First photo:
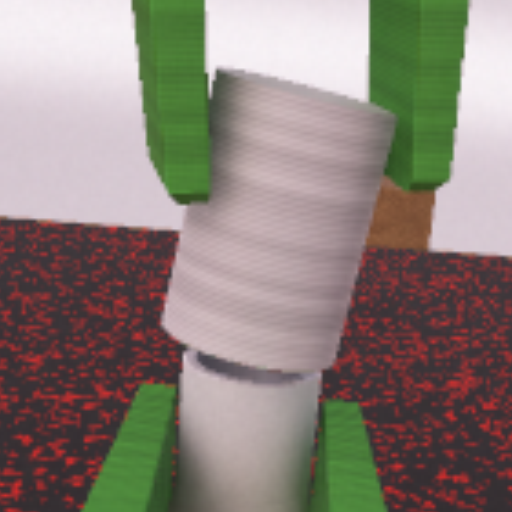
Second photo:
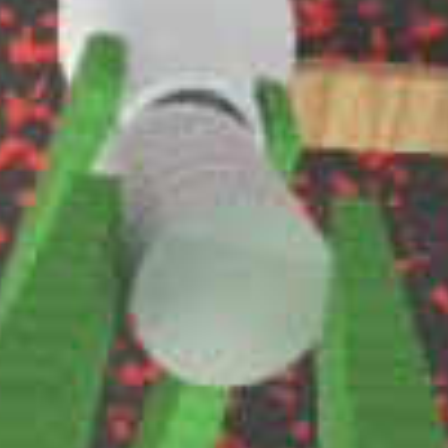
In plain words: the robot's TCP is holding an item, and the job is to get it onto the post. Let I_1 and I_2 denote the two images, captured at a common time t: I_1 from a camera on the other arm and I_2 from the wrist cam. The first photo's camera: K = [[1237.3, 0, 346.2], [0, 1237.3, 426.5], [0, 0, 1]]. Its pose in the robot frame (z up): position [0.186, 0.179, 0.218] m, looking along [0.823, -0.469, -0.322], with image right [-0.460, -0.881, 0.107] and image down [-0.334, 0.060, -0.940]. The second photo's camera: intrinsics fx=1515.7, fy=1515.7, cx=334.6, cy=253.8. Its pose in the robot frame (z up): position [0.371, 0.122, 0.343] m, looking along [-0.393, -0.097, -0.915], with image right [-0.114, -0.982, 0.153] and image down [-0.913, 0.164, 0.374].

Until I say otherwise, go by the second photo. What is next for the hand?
Tilt the item's tail end 9° left, pivoting on its leading end. Shift the item 2 mm right and 4 mm closer to the camera. Then slide it straight on.
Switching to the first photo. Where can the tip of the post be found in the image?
(252, 359)
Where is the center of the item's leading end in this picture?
(248, 342)
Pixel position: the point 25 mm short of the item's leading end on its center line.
(299, 126)
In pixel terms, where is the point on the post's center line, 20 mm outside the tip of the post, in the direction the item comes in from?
(266, 193)
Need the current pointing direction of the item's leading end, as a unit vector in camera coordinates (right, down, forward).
[-0.25, 0.92, 0.31]
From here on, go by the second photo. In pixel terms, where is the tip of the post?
(192, 144)
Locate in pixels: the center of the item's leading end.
(177, 187)
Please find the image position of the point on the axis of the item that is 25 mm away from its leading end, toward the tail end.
(227, 278)
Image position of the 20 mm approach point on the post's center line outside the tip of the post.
(201, 214)
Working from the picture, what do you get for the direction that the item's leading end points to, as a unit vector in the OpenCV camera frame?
[-0.29, -0.40, 0.87]
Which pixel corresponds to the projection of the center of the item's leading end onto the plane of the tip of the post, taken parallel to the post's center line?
(176, 175)
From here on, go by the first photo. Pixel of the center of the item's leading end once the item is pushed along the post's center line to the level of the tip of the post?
(246, 370)
